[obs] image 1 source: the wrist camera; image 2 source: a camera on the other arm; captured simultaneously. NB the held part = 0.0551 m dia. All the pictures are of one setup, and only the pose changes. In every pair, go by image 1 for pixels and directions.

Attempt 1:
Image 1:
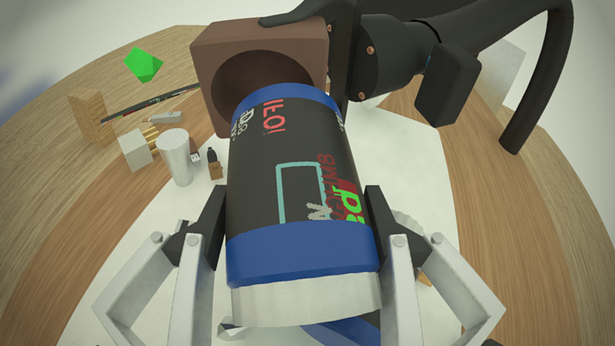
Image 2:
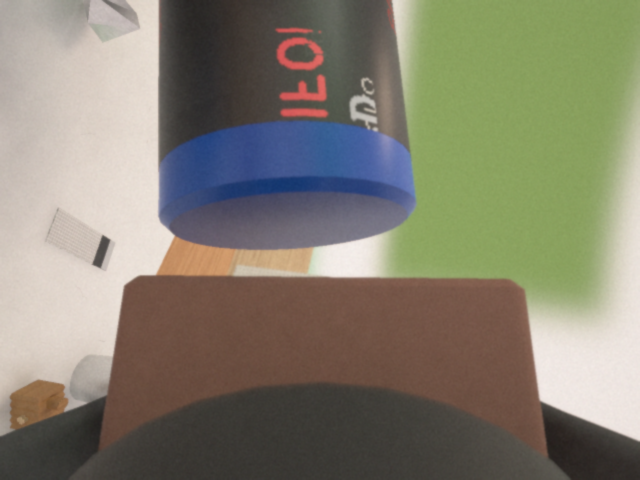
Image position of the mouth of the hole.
(262, 98)

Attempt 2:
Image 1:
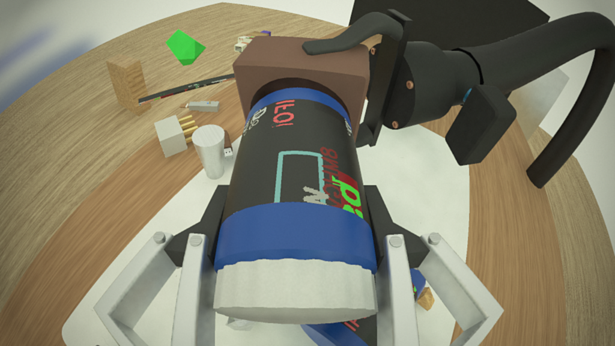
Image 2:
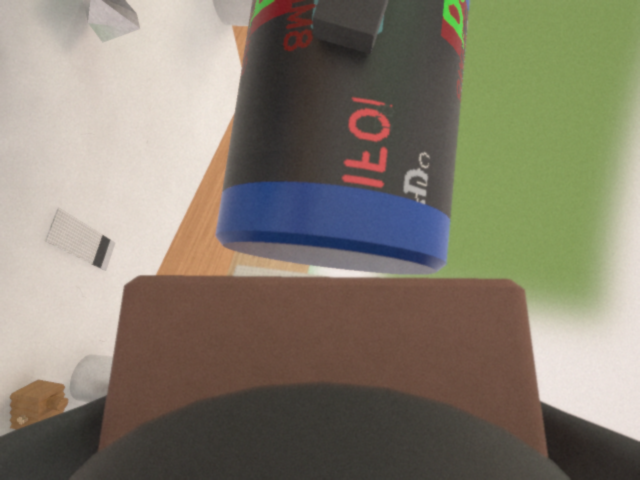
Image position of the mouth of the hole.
(298, 120)
